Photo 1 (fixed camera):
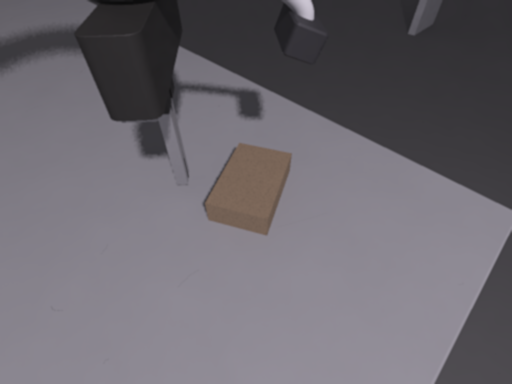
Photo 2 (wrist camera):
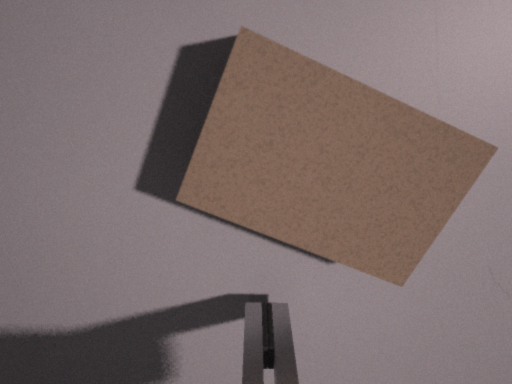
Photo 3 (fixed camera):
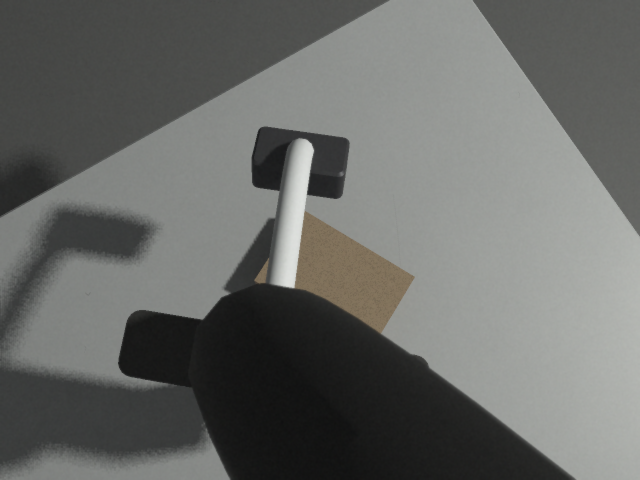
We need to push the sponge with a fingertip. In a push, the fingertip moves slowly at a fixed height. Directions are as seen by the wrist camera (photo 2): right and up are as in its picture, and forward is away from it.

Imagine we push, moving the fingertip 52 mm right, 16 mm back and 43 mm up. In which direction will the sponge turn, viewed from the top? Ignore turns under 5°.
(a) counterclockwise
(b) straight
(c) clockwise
a

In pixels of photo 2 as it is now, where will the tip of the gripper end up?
(390, 222)

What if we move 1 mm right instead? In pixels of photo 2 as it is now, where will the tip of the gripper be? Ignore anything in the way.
(269, 311)
